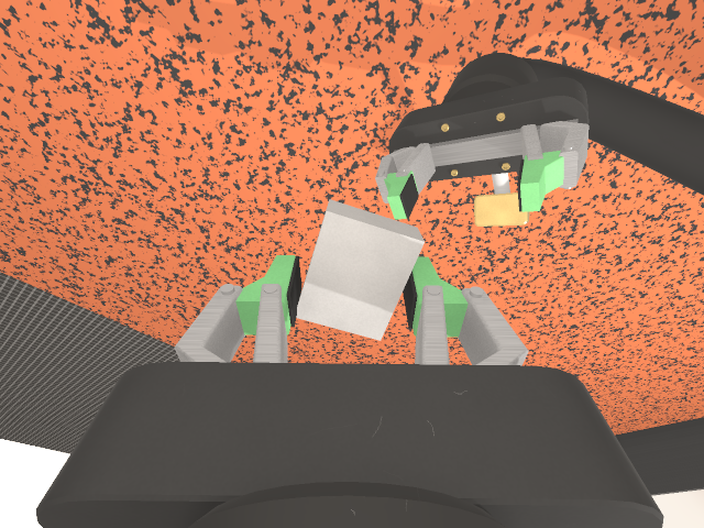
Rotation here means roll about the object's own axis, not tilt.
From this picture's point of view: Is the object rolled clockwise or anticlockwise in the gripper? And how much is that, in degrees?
18° clockwise
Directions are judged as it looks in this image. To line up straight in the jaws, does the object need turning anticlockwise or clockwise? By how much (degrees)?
18° anticlockwise
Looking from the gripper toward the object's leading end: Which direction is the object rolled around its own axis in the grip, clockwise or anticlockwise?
Clockwise
